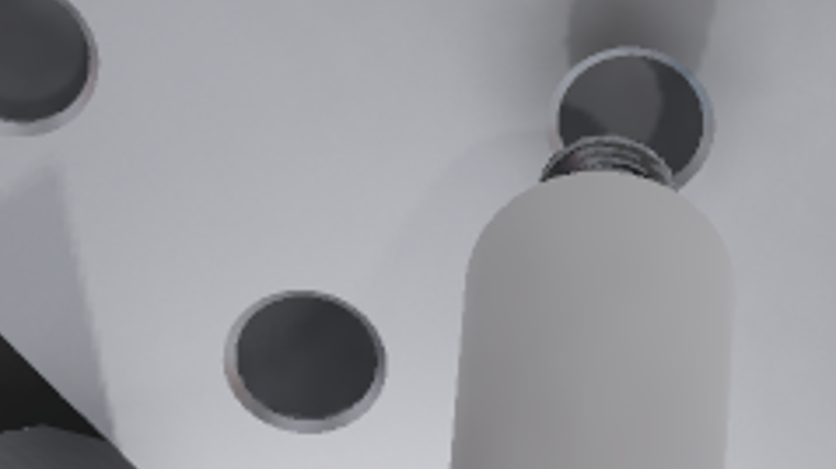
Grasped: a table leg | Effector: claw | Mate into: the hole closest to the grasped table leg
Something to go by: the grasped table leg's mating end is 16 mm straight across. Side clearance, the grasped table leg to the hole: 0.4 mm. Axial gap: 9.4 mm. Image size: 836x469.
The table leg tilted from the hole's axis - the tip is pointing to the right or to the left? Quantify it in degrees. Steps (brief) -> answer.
Tip at x=607, y=196
50 mm back along its center line: x=589, y=455
If it were straight, that would be at x=591, y=442
The difference has a component of 1.6 px to the left
At about 11.65 px/mm, that's 1.6 / 11.65 = 0.1 mm
Its tail end leans asin(0.1 / 50) = 0° that way
Answer: 0°
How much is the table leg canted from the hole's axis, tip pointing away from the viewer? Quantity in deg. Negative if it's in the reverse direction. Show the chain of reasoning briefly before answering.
If it were straight, the table leg would be seen about 25° from end-on
It's seen about 26° from end-on
Its tail end leans 26 - 25 = 1° away from the viewer, so its tip points toward the viewer
Answer: -1
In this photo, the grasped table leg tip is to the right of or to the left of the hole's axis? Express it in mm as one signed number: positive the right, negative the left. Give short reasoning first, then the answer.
Tip at x=607, y=196, hole at x=630, y=126
Gap along the axis ≈ 9.4 mm
Pushed straight in, it lands at x=609, y=161
Its miss has a component of 18.8 px to the left
Scale that way ≈ 8.7 px/mm
Offset = 18.8 / 8.7 = 2.2 mm
Answer: -2.2
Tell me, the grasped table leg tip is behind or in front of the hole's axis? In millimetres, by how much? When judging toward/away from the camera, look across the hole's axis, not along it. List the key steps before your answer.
Tip at x=607, y=196, hole at x=630, y=126
Gap along the axis ≈ 9.4 mm
Pushed straight in, it lands at x=609, y=161
Its miss has a component of 36.5 px away from the viewer
Scale that way ≈ 8.02 px/mm
Offset = 36.5 / 8.02 = 4.6 mm
Answer: 4.6 mm behind
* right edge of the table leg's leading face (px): x=672, y=199
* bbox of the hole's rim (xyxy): [557, 57, 703, 193]
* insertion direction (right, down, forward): [-0.04, -0.32, 0.95]
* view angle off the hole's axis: 23°
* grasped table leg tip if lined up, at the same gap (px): x=629, y=159
